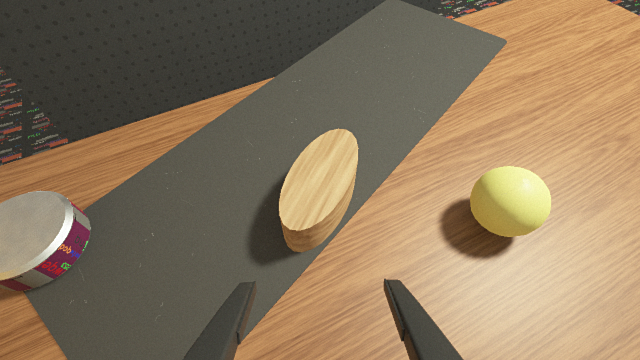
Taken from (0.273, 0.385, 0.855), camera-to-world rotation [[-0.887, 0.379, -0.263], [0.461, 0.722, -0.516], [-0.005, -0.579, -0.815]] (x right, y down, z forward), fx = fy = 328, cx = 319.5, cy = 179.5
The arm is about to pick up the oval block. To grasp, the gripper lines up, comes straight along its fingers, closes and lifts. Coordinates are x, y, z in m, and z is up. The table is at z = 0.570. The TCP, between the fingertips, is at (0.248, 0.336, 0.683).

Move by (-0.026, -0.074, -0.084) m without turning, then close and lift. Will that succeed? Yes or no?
No

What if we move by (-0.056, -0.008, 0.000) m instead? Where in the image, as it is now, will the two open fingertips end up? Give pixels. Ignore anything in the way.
(341, 229) and (455, 227)

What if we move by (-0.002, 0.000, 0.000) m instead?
(260, 283) and (387, 281)

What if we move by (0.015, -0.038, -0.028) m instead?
(220, 259) and (324, 257)

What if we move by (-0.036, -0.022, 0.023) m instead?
(297, 204) and (422, 202)

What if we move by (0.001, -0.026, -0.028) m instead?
(246, 265) and (352, 263)

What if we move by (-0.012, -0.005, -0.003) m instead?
(274, 269) and (396, 267)
